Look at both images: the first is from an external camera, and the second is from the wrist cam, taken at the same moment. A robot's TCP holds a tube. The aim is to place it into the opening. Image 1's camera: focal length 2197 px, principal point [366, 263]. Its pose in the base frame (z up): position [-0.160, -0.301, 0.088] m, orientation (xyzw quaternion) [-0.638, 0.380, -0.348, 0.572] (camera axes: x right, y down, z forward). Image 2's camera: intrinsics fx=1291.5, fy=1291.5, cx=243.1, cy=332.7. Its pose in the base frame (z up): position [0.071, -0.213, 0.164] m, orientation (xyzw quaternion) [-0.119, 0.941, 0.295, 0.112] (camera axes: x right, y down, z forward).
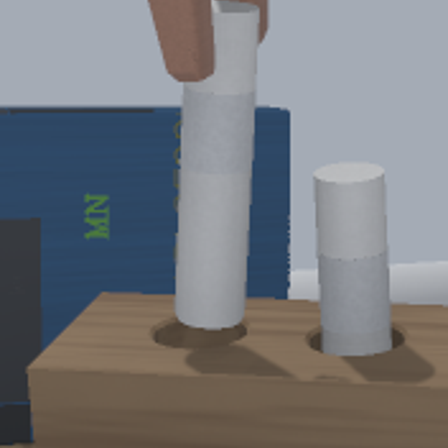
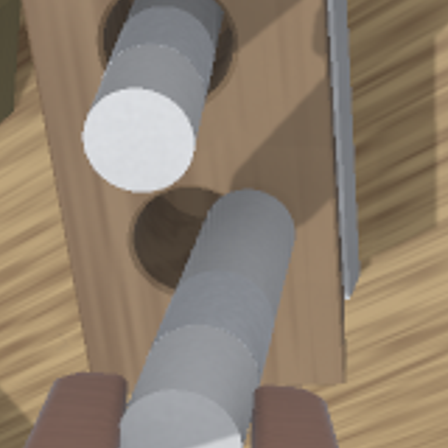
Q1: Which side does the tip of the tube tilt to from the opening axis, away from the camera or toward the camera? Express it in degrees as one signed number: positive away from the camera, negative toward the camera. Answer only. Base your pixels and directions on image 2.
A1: +4

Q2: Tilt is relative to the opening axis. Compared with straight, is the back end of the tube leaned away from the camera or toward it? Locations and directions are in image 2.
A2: Toward the camera

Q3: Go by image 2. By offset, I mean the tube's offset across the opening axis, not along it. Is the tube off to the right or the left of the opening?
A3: It's off to the right.

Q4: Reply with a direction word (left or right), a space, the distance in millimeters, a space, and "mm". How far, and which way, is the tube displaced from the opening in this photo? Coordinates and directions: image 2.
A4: right 6.0 mm

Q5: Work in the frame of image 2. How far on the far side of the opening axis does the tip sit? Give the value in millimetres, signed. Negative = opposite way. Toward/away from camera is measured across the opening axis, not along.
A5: -5.3

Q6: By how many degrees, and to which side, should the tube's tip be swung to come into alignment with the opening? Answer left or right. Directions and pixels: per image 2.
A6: 5 degrees, left
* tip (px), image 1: [209, 318]
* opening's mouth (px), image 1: [200, 330]
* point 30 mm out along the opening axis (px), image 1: [185, 122]
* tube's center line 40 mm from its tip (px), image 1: [222, 27]
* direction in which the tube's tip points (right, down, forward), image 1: [-0.06, 0.96, 0.28]
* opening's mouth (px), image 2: [192, 243]
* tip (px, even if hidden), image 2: [250, 228]
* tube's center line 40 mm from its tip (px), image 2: [185, 425]
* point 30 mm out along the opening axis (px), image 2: [162, 401]
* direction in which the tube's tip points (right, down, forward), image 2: [0.13, -0.45, 0.88]
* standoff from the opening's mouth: 4.5 mm
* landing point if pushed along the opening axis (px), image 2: [252, 209]
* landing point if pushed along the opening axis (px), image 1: [211, 349]

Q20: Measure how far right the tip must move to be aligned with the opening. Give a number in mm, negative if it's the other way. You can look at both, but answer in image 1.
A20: -1.4
